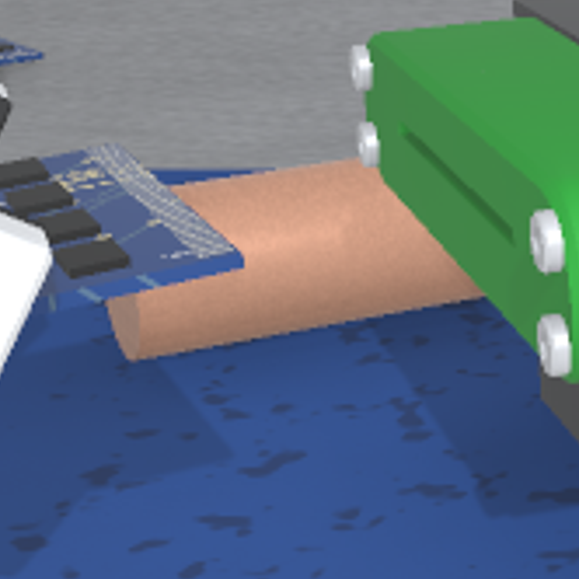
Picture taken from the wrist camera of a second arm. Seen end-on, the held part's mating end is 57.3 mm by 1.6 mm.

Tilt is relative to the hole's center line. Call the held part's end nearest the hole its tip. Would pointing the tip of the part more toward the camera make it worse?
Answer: No

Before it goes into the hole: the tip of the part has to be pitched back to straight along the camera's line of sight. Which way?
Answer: Toward the lens

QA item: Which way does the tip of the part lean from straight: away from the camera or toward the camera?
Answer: The tip leans 6° away from the camera.

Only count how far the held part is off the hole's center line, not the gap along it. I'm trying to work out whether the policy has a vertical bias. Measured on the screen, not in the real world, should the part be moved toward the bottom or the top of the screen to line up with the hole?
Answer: Bottom

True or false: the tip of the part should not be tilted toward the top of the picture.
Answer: True

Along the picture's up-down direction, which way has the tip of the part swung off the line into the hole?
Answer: Upward
